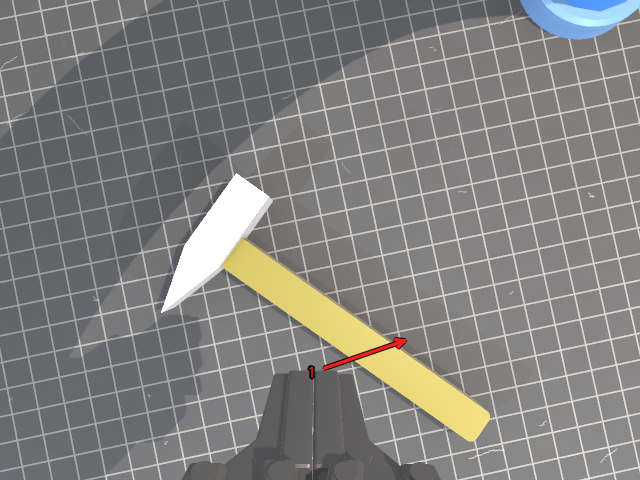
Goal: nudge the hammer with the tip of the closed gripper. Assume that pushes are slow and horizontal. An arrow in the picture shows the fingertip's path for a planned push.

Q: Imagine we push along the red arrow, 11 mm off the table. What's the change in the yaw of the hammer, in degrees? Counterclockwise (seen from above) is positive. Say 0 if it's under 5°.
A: 16
